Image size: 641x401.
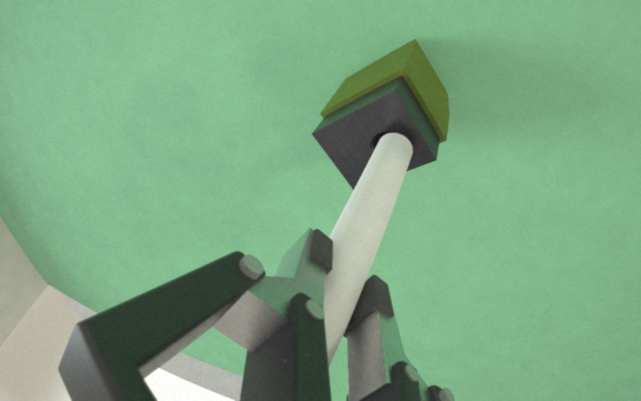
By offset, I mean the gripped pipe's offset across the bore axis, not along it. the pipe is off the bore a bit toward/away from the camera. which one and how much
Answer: toward, 5 mm

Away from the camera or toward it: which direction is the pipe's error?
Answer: Toward the camera.

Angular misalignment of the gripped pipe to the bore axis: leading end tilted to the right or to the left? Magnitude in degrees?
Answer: 2° right

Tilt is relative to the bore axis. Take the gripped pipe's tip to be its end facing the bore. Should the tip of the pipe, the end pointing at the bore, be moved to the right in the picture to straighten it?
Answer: No
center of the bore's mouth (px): [389, 148]
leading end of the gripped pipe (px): [395, 148]
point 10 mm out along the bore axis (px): [385, 160]
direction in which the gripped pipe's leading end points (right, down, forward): [0.38, -0.62, 0.68]
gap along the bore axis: 6 mm
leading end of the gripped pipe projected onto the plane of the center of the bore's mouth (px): [397, 142]
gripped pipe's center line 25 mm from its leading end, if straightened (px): [383, 179]
